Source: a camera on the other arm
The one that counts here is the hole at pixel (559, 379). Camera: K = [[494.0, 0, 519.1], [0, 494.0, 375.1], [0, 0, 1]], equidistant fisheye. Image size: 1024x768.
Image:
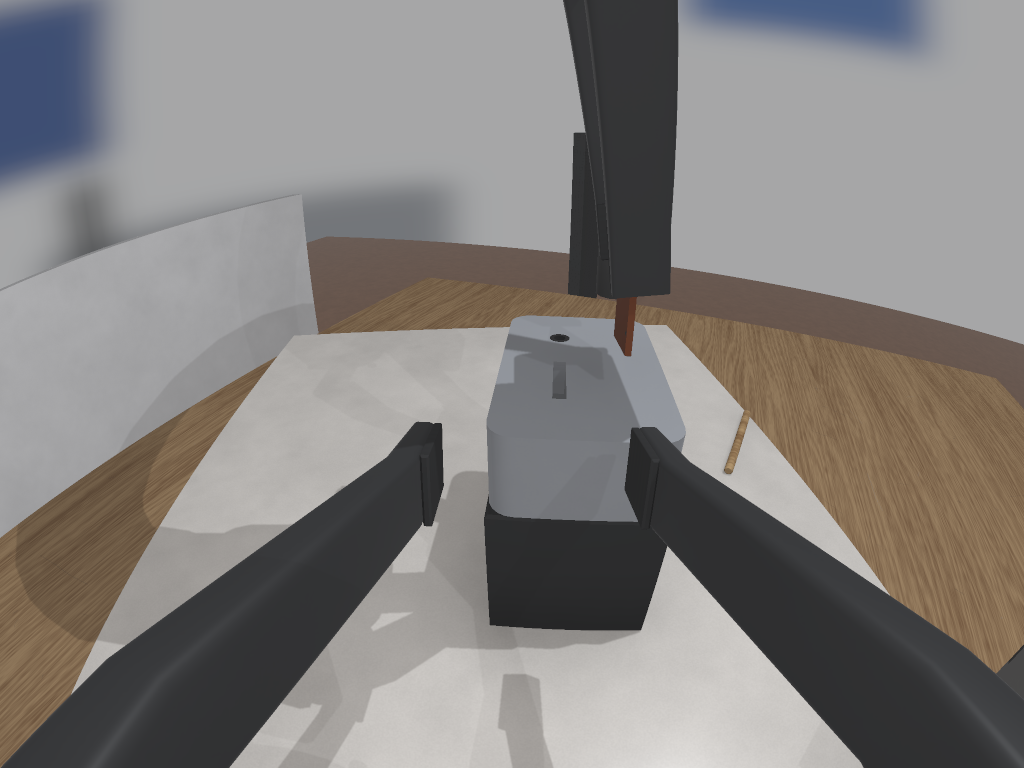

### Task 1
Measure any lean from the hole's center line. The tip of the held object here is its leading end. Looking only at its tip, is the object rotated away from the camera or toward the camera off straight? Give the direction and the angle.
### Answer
Toward the camera, 7.6°

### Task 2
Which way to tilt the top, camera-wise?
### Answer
Toward the camera.

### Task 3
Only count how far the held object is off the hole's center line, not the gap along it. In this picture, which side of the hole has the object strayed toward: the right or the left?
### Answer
It has strayed toward the right.

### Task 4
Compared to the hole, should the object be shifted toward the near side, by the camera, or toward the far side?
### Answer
Toward the near side, 6.3 mm.

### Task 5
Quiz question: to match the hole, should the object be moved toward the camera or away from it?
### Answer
Toward it
